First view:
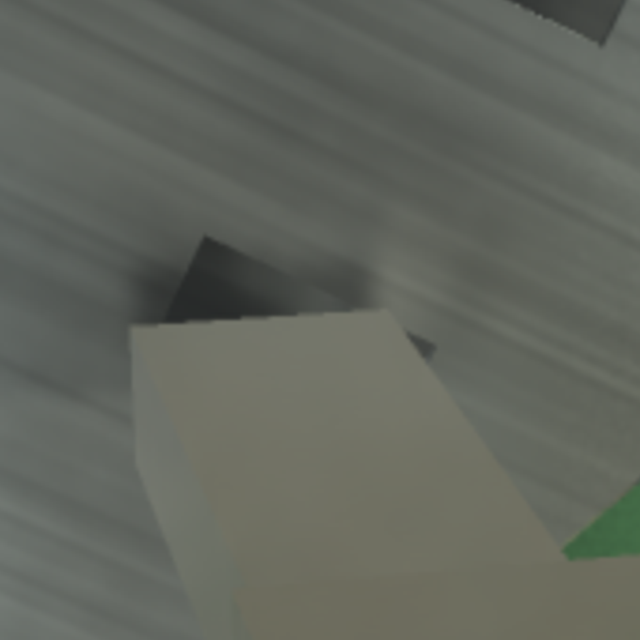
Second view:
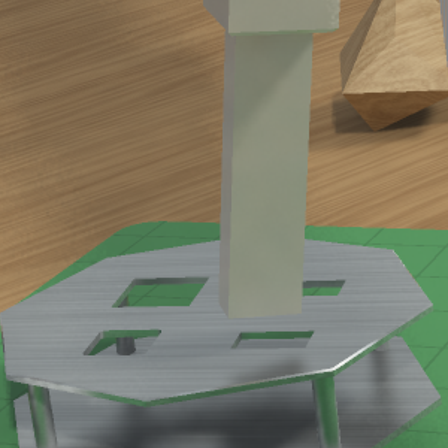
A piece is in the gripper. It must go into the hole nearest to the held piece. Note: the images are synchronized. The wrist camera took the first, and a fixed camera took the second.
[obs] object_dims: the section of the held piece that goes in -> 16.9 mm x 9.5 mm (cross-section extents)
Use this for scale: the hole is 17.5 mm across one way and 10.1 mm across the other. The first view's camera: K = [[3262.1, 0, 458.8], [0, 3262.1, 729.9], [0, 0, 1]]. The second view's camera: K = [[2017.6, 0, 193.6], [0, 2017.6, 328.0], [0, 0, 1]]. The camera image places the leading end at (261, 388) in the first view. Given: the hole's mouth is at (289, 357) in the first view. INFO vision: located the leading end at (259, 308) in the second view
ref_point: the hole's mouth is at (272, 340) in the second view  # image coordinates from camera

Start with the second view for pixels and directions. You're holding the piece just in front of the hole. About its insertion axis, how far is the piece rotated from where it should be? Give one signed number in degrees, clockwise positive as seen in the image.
-28°
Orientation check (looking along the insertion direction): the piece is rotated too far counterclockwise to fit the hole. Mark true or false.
True
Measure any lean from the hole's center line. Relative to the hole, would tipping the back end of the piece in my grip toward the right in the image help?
No
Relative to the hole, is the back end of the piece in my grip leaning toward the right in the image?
Yes
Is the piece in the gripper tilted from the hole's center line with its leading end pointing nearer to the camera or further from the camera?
Further
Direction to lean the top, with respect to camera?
Away from the camera.
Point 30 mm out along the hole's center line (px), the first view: (307, 471)
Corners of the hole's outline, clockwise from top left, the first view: (204, 234), (437, 345), (372, 475), (140, 368)
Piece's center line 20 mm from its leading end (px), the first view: (315, 485)
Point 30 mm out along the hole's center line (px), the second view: (257, 214)
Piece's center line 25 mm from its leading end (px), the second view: (263, 203)
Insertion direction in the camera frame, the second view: [0.12, 0.93, 0.35]
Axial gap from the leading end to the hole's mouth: 8.2 mm
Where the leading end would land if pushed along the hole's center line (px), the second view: (263, 341)
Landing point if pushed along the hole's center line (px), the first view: (258, 359)
